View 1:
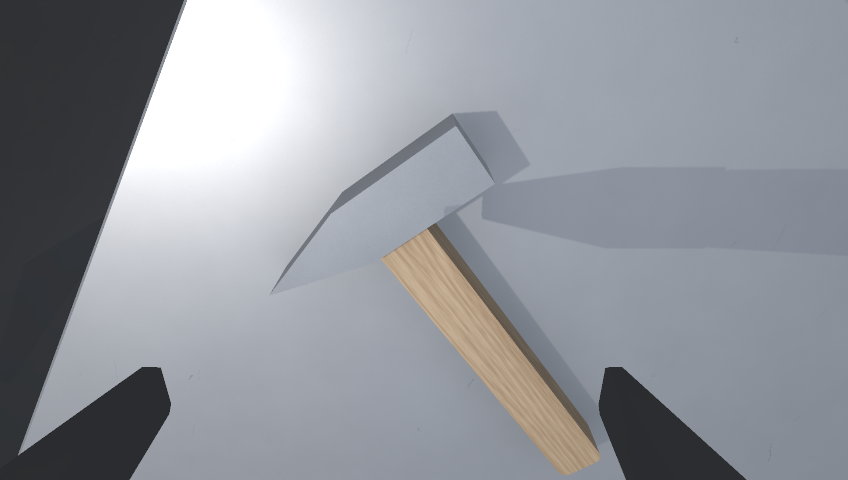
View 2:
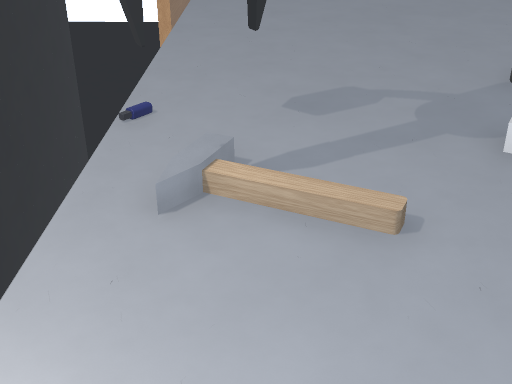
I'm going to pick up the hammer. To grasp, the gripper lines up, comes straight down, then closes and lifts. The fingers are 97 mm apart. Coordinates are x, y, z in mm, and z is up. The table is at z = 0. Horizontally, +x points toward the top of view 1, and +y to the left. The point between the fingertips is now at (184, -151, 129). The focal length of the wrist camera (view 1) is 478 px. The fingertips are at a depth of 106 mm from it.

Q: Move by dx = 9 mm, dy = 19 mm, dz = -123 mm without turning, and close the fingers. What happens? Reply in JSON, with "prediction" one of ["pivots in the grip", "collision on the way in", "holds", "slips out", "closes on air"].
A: {"prediction": "collision on the way in"}

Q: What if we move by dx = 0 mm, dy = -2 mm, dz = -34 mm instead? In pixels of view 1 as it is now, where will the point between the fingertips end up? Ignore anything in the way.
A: (398, 305)

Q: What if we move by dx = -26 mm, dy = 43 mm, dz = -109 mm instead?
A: (310, 266)

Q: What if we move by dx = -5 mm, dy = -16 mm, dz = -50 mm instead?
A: (446, 292)

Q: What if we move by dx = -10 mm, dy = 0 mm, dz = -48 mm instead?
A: (396, 308)
